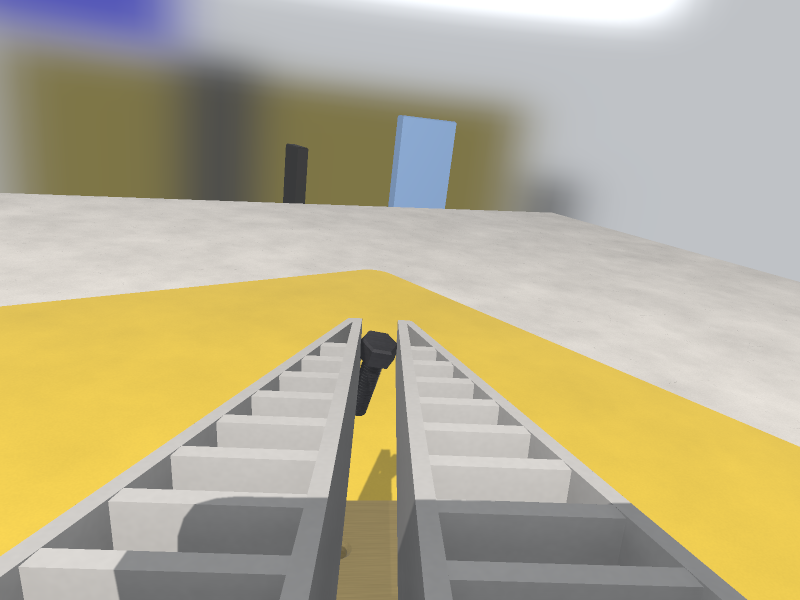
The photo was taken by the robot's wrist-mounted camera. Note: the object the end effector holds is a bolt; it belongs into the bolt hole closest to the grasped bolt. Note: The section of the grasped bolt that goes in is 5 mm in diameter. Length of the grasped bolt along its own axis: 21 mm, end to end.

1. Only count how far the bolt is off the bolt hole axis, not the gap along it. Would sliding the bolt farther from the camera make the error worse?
Yes

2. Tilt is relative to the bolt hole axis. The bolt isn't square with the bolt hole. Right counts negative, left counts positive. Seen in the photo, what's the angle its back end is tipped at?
-11°

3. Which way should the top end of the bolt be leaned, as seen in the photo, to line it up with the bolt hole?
Left

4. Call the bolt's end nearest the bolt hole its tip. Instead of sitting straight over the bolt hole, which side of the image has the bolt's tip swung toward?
Left

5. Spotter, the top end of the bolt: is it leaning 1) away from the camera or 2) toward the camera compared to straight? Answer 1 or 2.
2

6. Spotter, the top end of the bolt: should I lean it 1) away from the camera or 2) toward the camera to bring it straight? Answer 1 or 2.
1

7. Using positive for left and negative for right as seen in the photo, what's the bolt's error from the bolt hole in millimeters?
-1.3 mm

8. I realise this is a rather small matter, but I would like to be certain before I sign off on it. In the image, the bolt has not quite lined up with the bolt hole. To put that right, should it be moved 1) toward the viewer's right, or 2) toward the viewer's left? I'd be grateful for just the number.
2
